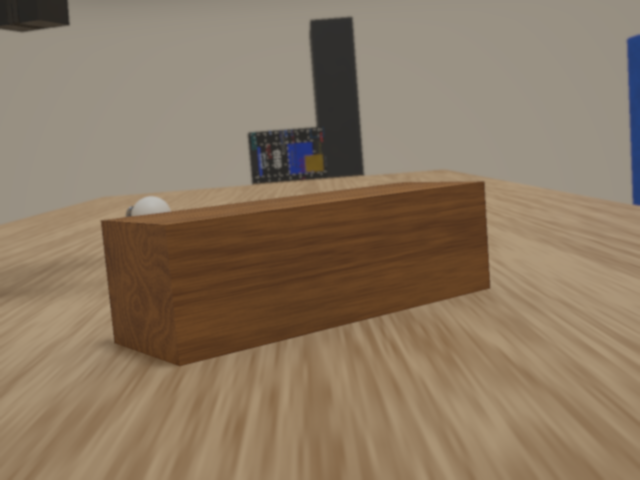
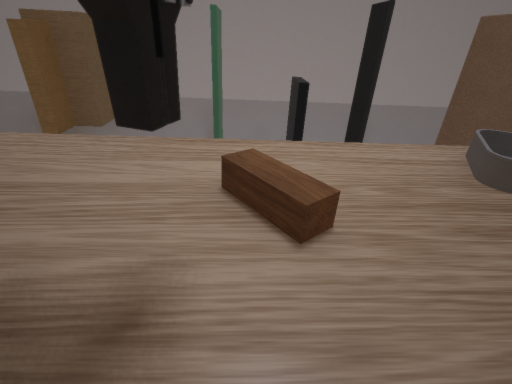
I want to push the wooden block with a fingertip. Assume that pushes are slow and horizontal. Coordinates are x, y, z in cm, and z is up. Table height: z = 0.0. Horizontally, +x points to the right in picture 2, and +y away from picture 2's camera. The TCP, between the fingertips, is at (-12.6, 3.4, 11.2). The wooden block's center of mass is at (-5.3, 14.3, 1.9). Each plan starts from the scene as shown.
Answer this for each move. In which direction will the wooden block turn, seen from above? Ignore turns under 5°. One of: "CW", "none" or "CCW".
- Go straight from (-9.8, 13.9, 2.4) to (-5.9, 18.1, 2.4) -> CW
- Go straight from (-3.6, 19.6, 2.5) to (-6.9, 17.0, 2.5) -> CCW
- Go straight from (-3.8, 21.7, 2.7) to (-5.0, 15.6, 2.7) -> CCW
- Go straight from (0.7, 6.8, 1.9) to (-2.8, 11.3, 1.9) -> none
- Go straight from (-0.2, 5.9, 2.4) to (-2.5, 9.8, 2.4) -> none
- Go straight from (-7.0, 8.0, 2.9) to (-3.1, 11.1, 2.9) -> CCW
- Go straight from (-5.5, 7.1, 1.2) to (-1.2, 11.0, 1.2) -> CCW
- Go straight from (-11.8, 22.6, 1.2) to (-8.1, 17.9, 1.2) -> none
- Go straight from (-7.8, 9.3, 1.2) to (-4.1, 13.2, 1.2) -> CCW
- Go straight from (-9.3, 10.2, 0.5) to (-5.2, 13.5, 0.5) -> CCW
